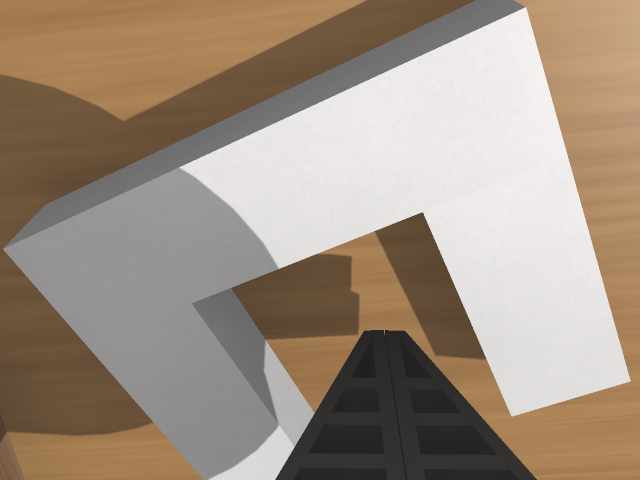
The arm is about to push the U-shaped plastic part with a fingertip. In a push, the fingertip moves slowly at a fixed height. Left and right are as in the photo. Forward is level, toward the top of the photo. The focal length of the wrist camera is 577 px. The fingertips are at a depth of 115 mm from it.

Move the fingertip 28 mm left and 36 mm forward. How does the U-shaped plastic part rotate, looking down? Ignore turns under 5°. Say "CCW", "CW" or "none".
none

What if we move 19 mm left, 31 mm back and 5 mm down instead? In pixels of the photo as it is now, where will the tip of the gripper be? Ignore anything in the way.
(292, 438)
